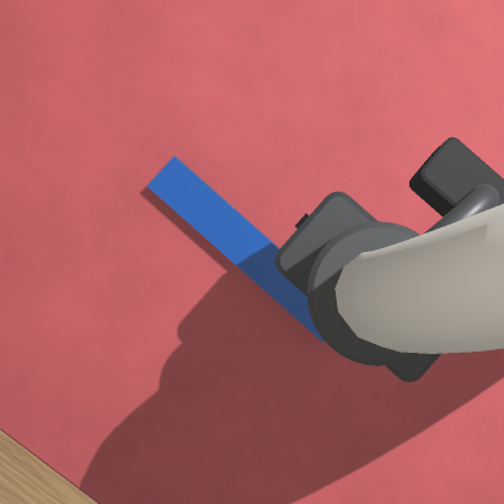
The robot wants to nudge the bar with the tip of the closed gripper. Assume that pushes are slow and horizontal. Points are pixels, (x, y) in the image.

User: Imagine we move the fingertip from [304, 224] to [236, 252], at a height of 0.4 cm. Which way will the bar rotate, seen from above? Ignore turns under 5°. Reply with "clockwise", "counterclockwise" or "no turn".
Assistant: no turn
